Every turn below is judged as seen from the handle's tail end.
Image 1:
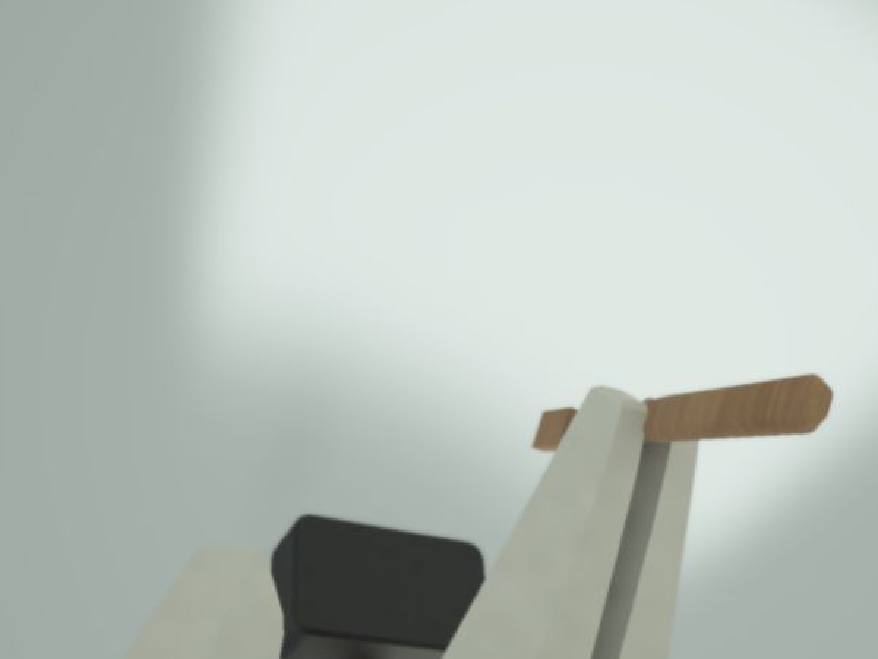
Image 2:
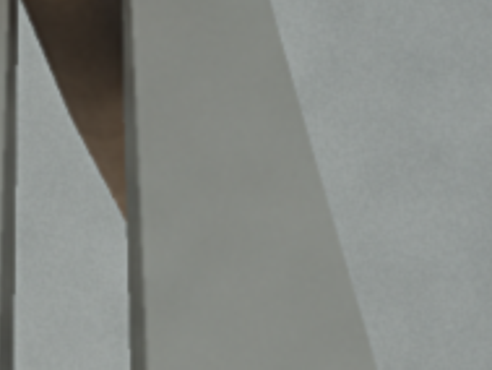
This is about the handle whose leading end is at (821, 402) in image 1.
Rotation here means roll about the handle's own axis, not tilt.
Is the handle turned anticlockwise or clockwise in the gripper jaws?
anticlockwise
